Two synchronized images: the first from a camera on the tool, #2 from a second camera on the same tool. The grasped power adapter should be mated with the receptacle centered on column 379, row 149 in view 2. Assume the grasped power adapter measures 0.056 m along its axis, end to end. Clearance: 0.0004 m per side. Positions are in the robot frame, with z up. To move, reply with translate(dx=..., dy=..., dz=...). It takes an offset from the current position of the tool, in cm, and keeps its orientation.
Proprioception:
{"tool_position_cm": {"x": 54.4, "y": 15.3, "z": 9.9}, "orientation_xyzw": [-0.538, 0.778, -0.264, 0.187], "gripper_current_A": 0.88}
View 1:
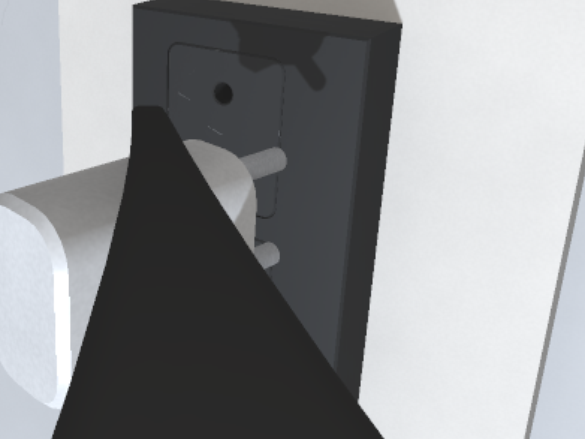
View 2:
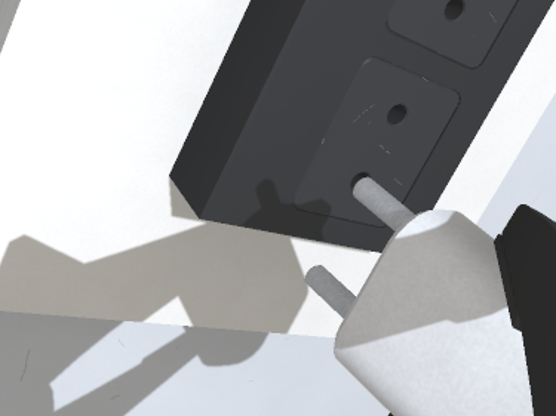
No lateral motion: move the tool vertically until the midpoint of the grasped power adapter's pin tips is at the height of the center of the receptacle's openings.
translate(dx=0.0, dy=0.0, dz=-4.1)
